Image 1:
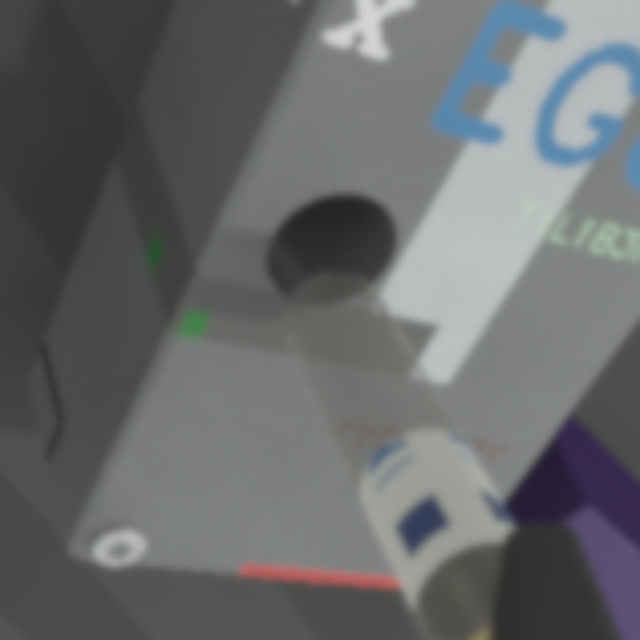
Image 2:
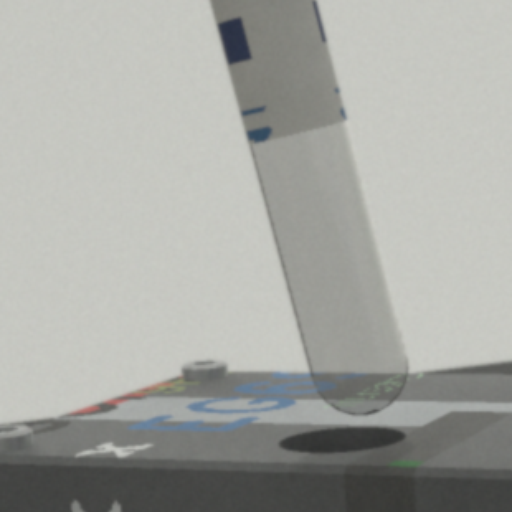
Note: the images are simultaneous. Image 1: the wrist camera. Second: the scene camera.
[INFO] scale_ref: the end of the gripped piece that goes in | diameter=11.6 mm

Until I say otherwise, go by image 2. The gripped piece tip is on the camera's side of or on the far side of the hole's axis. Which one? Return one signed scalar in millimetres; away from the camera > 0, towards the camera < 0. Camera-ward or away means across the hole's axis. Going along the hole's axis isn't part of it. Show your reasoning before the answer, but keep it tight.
Image 2: leading end at (371, 412), hole at (342, 439)
Image 1: leading end at (323, 300), hole at (332, 251)
Let g be the gap along the axis, d the offset away from image 2's camera, and s the offset to the right in image 2
s ≈ 3.7 mm
In image 2 it looks 3.0 mm out along the axis: 0.98 g + 0.19 d = 3.0
In image 1 it looks -3.0 mm across the axis (right is positive): 0.95 d - 0.32 s = -3.0
Solving: g = 3.4 mm, d = -1.9 mm
Final answer: -1.9
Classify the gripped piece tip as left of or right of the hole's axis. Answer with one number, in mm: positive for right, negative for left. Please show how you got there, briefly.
Leading end at (371, 412), hole at (342, 439)
Gap along the axis ≈ 3.5 mm
Pushed straight in, it lands at (373, 440)
Its miss has a component of 30.9 px right
Scale that way ≈ 8.36 px/mm
Offset = 30.9 / 8.36 = 3.7 mm
Final answer: +3.7
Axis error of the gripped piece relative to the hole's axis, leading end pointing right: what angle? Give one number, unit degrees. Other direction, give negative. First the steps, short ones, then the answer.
Leading end at (371, 412)
30 mm back along its center line: (306, 166)
If it were straight, that would be at (354, 159)
The difference has a component of 48.1 px left
At about 8.66 px/mm, that's 48.1 / 8.66 = 5.6 mm
Its tail end leans asin(5.6 / 30) = 11° that way, so its leading end points right
Final answer: +11
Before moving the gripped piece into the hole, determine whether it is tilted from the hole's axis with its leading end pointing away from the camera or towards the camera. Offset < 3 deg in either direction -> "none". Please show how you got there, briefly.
If it were straight, the gripped piece would be seen about 80° from end-on
It's seen about 80° from end-on
Its tail end leans 80 - 80 = 0°
Final answer: none
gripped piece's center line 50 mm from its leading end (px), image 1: (473, 586)
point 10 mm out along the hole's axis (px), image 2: (336, 357)
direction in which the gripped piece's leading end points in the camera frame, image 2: [0.23, 0.95, 0.21]
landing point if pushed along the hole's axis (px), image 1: (315, 280)
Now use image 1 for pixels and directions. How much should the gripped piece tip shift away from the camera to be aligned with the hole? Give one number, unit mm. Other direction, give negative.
-2.9
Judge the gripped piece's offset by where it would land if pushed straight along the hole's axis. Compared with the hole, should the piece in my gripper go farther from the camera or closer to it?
It should go closer to the camera.
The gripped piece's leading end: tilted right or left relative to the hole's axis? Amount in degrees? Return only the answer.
left, 3 deg
